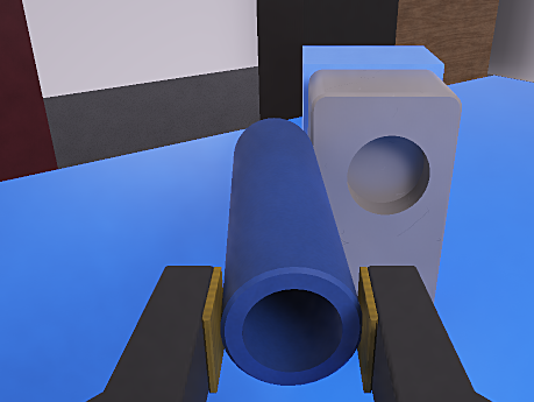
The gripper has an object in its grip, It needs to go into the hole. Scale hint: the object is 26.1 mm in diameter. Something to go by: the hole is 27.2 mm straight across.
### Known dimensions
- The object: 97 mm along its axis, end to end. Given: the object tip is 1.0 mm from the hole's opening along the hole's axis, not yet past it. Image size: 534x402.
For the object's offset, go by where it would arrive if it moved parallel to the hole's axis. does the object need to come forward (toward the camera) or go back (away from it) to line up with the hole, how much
back, 13 mm
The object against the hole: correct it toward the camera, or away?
away
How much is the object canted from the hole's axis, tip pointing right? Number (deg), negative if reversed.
-4
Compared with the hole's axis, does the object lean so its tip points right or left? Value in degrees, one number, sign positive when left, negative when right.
+4
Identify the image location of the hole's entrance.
(388, 176)
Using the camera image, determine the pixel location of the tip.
(274, 158)
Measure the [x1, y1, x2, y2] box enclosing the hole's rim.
[347, 136, 429, 214]
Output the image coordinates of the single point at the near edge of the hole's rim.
(383, 136)
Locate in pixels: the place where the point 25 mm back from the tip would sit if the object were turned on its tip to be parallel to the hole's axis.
(271, 187)
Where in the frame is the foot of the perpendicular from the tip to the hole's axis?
(388, 177)
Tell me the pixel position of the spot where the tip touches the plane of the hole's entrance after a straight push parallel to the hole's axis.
(274, 157)
